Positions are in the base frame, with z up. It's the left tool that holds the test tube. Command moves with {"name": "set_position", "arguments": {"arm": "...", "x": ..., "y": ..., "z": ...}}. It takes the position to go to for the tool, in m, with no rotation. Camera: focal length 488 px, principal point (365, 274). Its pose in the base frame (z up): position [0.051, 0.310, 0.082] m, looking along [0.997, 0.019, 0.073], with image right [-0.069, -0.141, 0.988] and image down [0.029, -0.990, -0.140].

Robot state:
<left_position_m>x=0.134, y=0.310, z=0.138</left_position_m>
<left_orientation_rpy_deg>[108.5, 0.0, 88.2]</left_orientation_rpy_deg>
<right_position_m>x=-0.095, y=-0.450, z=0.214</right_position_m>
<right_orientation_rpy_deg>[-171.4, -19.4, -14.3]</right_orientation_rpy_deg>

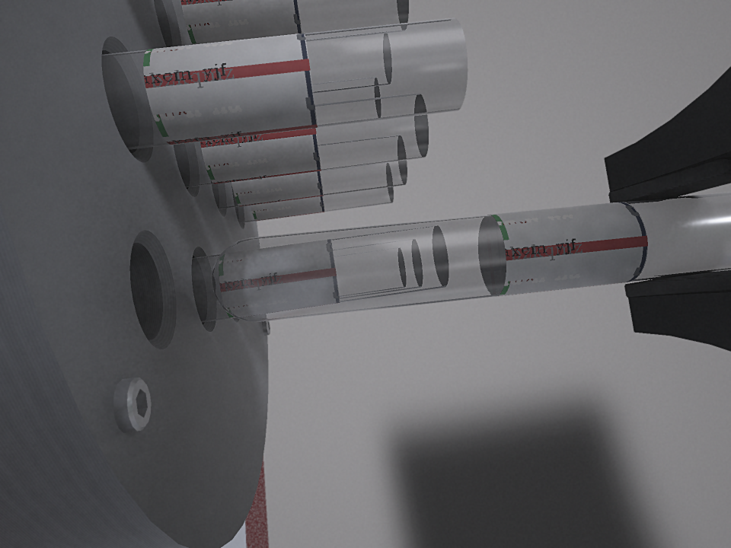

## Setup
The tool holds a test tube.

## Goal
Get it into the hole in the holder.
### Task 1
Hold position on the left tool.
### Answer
{"name": "set_position", "arguments": {"arm": "left", "x": 0.134, "y": 0.310, "z": 0.138}}
